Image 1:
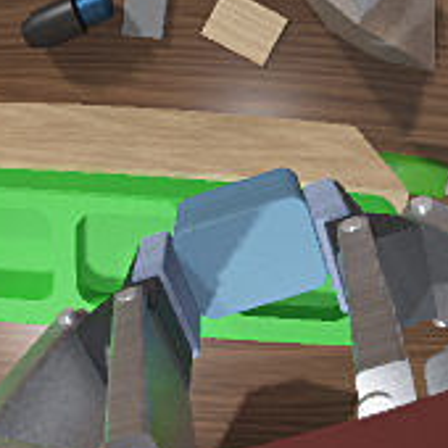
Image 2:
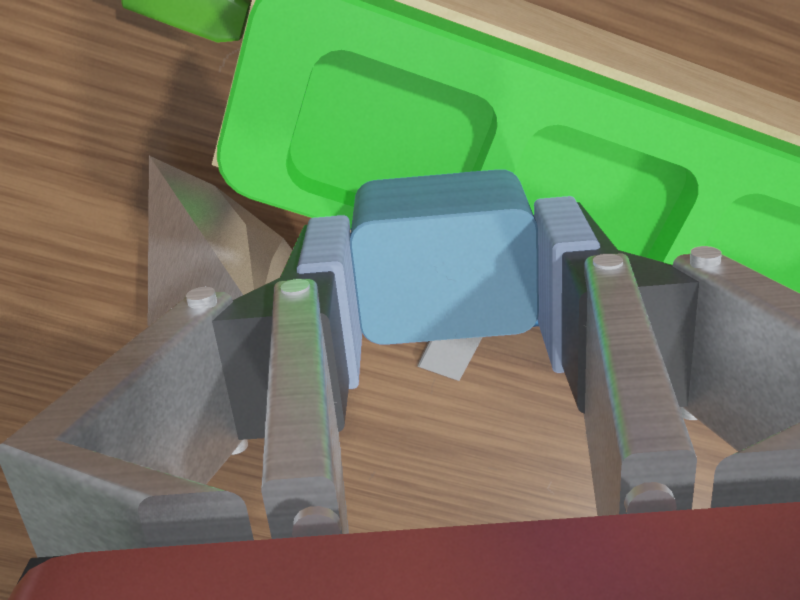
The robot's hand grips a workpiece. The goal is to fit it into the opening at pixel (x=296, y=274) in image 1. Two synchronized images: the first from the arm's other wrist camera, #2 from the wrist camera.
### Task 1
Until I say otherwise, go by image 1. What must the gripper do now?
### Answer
Twist the workpiece 24 deg clockwise, as seen from its back end. Shift the workpiece 11 mm right and 19 mm away from the camera. Then guide it straight in.
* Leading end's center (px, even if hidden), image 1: (246, 224)
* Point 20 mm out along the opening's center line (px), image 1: (305, 309)
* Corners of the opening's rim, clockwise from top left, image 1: (235, 222), (369, 233), (350, 322), (226, 314)
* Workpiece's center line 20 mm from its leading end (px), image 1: (250, 255)
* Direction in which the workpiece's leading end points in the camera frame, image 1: [-0.01, -0.47, 0.89]
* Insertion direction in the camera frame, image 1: [-0.01, -0.47, 0.89]
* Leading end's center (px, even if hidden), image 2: (440, 232)
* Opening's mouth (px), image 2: (390, 145)
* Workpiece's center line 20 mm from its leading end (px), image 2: (445, 272)
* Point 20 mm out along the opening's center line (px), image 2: (390, 177)
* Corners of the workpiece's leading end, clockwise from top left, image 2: (354, 182), (518, 168), (521, 279), (367, 291)
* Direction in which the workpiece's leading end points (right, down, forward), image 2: [-0.01, -0.47, 0.89]
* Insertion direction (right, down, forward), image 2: [-0.01, -0.47, 0.89]
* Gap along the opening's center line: 0 mm
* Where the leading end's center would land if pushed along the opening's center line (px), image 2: (440, 232)
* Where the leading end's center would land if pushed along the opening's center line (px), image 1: (246, 224)
